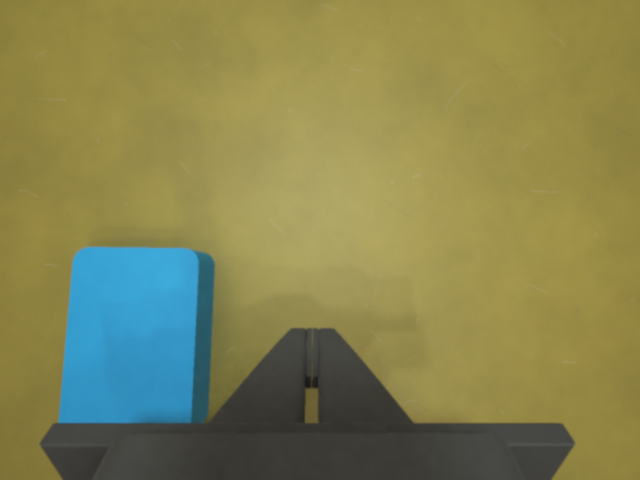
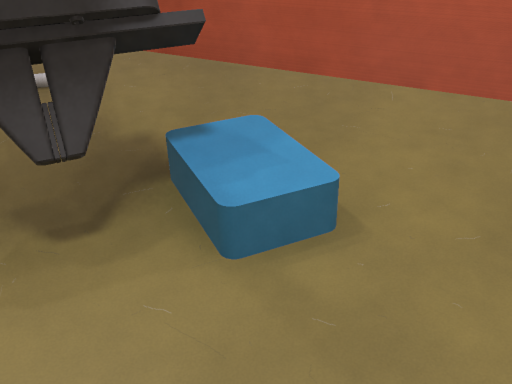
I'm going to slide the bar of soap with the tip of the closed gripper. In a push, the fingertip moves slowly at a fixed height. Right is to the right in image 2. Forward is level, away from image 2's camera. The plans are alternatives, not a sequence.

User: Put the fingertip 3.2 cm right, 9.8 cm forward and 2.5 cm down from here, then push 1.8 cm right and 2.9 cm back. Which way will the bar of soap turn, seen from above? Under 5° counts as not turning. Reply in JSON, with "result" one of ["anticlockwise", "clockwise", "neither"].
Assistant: {"result": "neither"}

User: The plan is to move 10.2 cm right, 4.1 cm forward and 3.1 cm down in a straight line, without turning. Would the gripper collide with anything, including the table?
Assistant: Yes

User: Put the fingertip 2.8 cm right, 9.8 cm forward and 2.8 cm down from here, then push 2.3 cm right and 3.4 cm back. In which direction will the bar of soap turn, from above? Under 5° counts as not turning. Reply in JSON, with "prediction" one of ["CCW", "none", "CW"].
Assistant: {"prediction": "none"}

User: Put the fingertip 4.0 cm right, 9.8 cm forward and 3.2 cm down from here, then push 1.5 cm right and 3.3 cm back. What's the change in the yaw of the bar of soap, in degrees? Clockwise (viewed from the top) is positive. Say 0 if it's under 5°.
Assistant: 0

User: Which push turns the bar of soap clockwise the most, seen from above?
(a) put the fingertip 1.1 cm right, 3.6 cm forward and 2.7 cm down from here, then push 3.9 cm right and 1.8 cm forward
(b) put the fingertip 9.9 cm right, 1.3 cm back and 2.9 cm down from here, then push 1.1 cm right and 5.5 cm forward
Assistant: (a)
